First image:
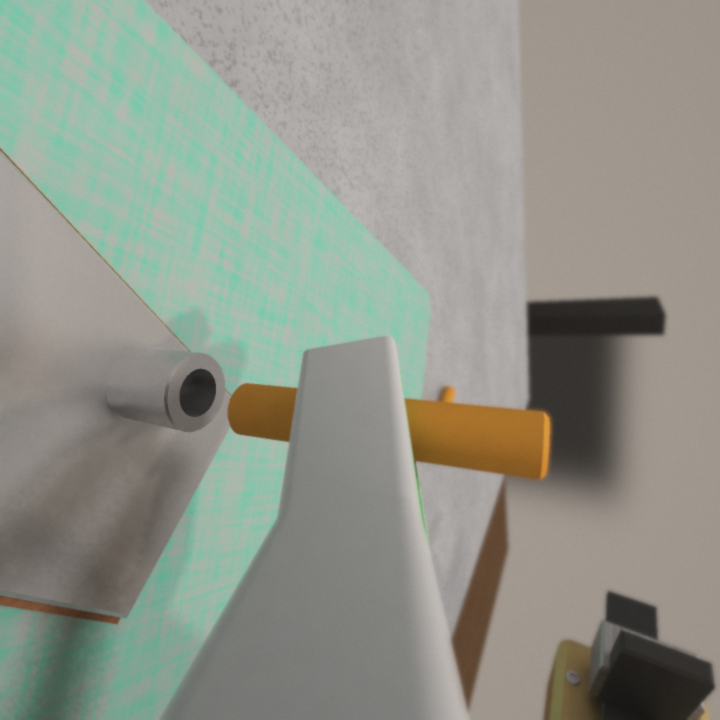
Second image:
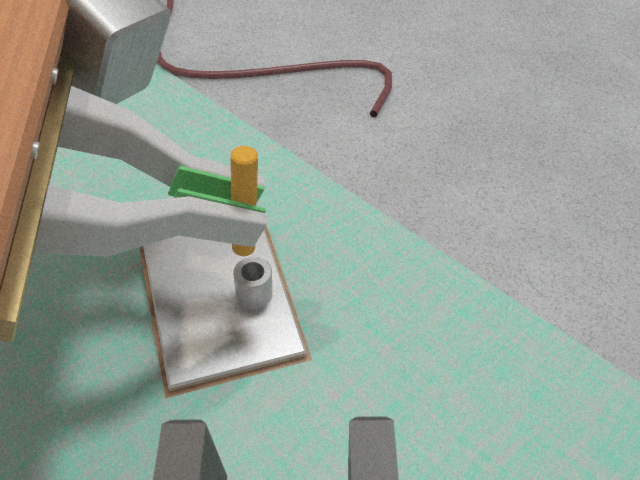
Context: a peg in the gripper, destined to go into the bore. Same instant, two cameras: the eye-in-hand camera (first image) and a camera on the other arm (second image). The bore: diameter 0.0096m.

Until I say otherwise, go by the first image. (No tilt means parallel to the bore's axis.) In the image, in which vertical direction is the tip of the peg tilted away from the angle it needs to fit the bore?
Down

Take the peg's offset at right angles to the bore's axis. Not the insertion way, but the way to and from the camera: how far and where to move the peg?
3.0 mm farther from the camera

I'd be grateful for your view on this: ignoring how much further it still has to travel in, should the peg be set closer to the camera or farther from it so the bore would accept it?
farther

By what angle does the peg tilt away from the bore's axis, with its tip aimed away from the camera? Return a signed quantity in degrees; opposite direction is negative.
-1.5

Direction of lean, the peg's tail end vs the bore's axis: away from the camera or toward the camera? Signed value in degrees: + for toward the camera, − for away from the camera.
-1.5

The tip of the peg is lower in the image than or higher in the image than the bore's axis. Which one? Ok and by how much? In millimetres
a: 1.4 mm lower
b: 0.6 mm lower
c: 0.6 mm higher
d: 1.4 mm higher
a

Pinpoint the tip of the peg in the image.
(241, 408)

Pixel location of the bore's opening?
(198, 392)

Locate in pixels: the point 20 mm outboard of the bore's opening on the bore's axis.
(283, 408)

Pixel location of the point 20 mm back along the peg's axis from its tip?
(344, 421)

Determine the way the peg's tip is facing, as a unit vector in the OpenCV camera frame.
[-0.93, -0.06, 0.36]

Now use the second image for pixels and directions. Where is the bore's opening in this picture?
(252, 271)

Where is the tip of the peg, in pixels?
(243, 248)

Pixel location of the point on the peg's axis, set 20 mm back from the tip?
(243, 213)

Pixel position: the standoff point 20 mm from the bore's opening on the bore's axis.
(250, 240)

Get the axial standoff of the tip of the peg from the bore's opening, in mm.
13.4

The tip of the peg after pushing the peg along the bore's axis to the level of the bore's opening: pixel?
(245, 268)

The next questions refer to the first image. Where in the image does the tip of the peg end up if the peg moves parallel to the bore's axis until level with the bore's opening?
(185, 397)

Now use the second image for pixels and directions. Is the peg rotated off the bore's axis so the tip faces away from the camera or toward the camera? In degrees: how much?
0.4 deg toward
